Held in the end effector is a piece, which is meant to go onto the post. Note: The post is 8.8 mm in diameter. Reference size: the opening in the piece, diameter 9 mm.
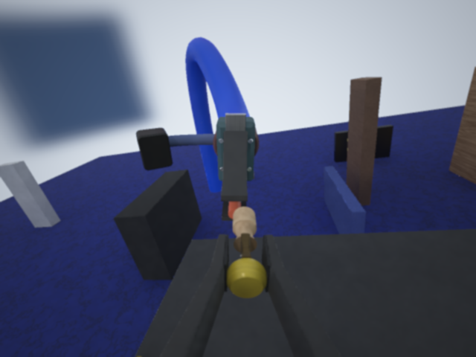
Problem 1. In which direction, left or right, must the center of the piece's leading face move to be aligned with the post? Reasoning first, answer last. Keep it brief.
Leading end at [244, 215], post at [234, 214]
Gap along the axis ≈ 0.5 mm
Pushed straight on, it lands at [244, 215]
Its miss has a component of 9.5 px right
Scale that way ≈ 1.44 px/mm
Offset = 9.5 / 1.44 = 6.6 mm
So: Left
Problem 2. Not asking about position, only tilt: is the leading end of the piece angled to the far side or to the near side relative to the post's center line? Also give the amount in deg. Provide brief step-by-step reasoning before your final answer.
If it were straight, the piece would be seen about 40° from end-on
It's seen about 37° from end-on
Its back end leans 40 - 37 = 3° to the near side, so its leading end points to the far side
So: Far side, 3 deg
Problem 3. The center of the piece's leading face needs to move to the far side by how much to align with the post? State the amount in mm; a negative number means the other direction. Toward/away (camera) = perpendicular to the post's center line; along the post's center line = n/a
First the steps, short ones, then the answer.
Leading end at [244, 215], post at [234, 214]
Gap along the axis ≈ 0.5 mm
Pushed straight on, it lands at [244, 215]
Its miss has a component of 0.8 px to the far side
Scale that way ≈ 1.12 px/mm
Offset = 0.8 / 1.12 = 0.7 mm
So: -0.7
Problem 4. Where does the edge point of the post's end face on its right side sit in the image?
[240, 214]
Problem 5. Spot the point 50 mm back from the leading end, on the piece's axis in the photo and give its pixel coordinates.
[246, 279]
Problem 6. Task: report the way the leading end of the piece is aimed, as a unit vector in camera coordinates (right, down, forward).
[0.01, -0.46, 0.89]
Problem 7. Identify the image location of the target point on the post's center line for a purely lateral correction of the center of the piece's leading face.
[234, 214]
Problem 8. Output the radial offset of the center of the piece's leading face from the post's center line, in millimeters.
6.6 mm
